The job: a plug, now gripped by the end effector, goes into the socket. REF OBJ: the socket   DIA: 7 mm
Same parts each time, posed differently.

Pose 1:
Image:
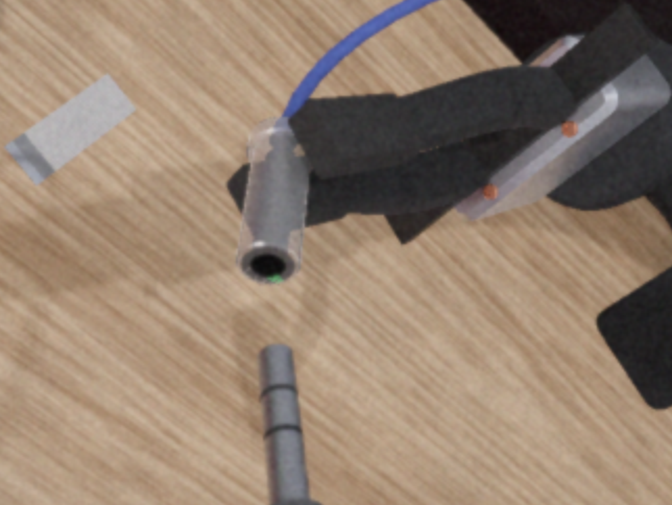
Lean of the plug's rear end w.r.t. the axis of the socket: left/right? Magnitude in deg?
right, 9.9 degrees
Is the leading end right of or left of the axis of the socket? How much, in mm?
right, 3 mm
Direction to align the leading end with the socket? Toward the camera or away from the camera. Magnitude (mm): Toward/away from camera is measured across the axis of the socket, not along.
away, 1 mm
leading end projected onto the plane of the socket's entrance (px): [284, 263]

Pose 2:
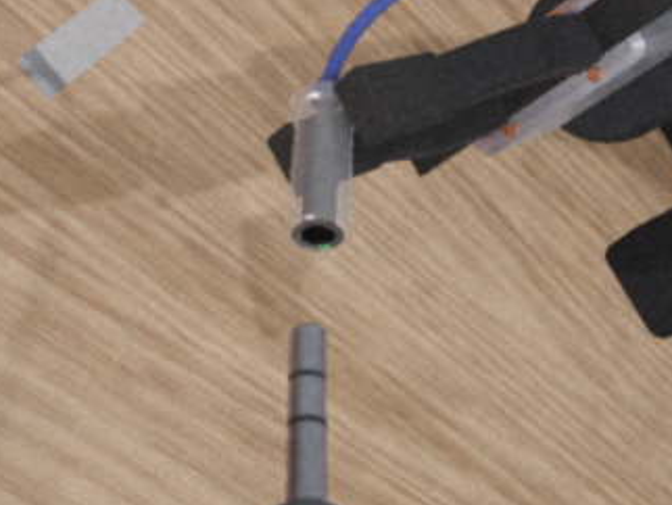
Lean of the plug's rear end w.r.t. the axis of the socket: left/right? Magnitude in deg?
right, 2.7 degrees
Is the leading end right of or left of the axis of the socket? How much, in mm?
left, 1 mm
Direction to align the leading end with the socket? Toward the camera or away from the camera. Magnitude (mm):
away, 10 mm
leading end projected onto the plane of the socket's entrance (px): [315, 204]

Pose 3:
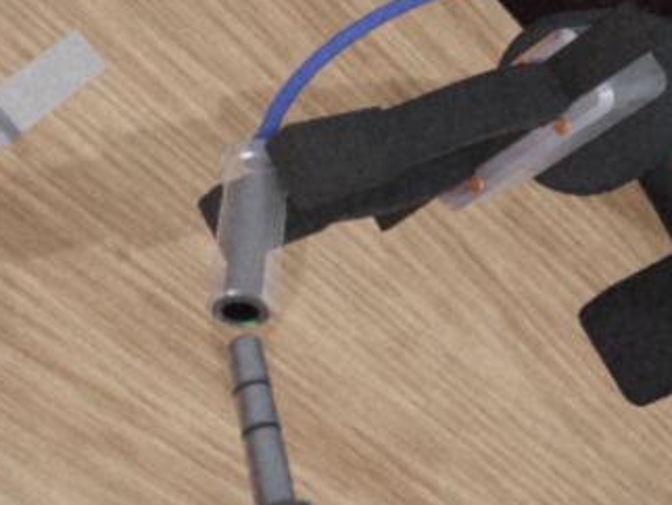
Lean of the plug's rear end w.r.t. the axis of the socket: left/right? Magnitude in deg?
right, 15.9 degrees
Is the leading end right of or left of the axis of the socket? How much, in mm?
right, 1 mm
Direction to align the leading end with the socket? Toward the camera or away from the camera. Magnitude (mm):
away, 4 mm
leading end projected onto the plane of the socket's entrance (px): [247, 300]

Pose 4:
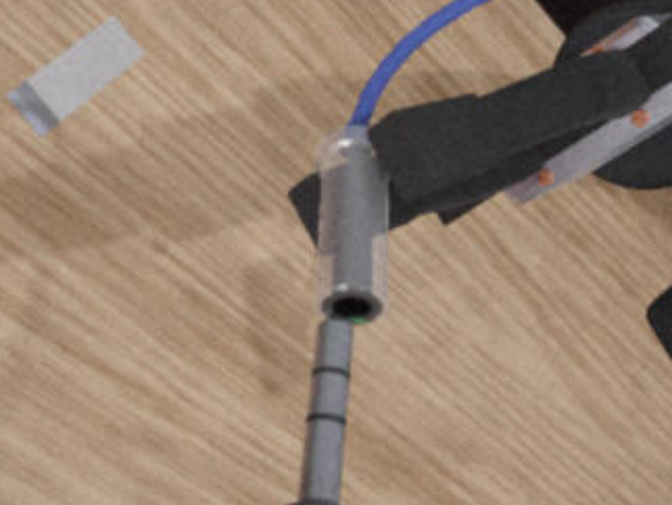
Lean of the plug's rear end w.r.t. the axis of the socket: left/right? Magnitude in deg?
left, 3.1 degrees
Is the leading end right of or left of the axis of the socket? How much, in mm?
left, 3 mm
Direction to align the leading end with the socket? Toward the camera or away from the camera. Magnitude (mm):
0 mm
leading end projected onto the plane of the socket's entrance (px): [336, 308]

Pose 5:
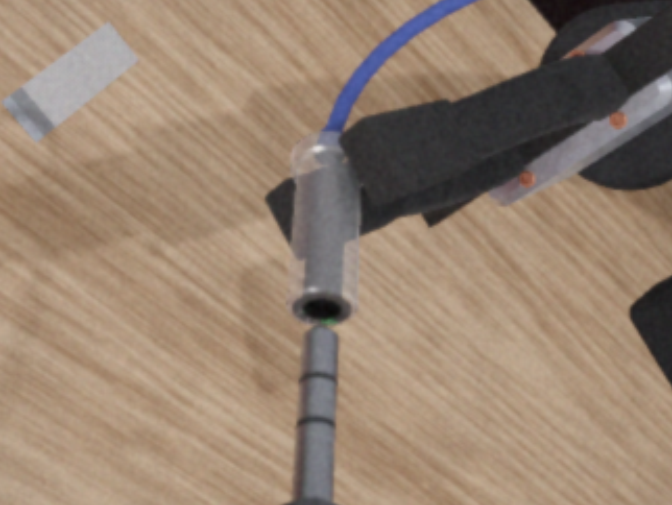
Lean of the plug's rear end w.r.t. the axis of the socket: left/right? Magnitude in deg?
0.0 degrees
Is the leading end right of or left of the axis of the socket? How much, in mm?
0 mm
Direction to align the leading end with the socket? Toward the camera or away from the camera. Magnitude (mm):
0 mm
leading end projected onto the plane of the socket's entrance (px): [321, 309]

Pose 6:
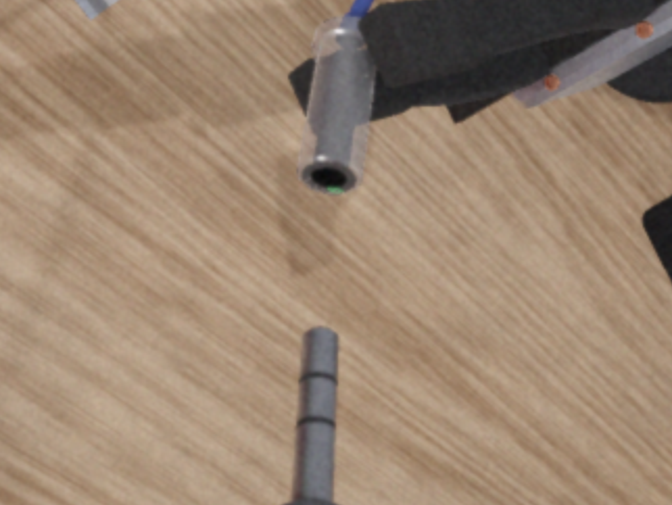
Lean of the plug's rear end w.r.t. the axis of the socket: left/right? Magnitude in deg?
right, 4.6 degrees
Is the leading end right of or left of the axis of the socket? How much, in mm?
right, 3 mm
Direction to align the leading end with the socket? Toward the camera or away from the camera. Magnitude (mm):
toward, 3 mm
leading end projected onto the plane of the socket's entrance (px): [341, 189]

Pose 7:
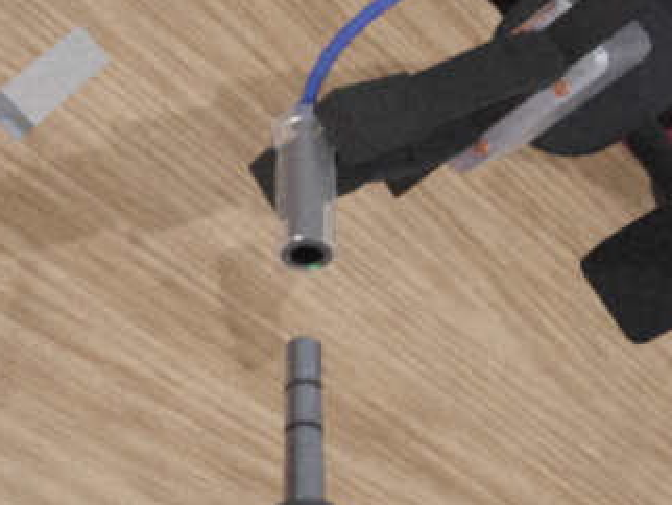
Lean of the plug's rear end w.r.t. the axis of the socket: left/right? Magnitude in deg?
left, 0.1 degrees
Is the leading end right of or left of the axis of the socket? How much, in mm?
left, 1 mm
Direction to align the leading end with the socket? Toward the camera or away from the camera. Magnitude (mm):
away, 10 mm
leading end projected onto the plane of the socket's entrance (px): [302, 226]

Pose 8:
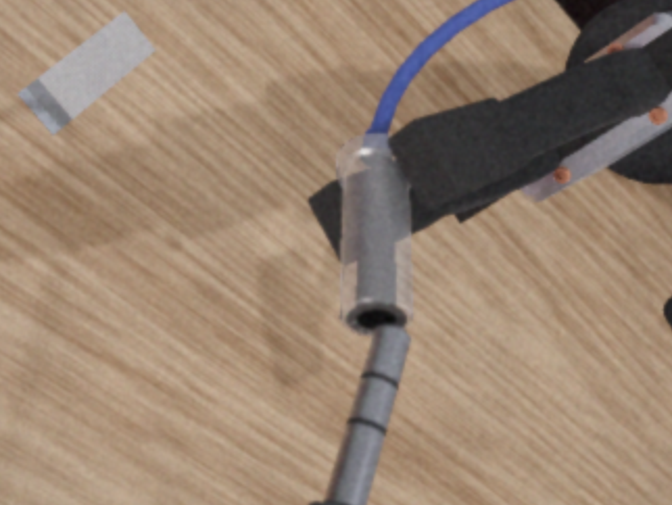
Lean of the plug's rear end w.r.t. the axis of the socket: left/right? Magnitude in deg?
left, 15.7 degrees
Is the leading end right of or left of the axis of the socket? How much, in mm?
right, 3 mm
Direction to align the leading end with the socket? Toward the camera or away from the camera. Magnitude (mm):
away, 1 mm
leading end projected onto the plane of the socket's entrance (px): [394, 316]
